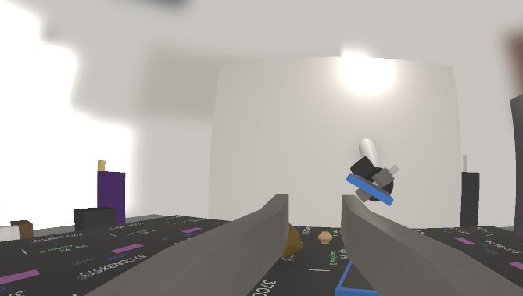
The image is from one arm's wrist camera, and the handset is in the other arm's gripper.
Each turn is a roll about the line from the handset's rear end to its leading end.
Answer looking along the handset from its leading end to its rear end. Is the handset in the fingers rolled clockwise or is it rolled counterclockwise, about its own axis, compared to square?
counterclockwise

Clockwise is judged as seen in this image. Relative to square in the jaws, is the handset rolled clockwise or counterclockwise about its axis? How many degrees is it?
counterclockwise, 22 deg

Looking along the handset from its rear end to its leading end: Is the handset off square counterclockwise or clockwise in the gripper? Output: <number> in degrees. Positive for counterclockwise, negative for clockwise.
-22

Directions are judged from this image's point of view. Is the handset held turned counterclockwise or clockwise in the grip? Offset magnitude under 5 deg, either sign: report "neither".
counterclockwise
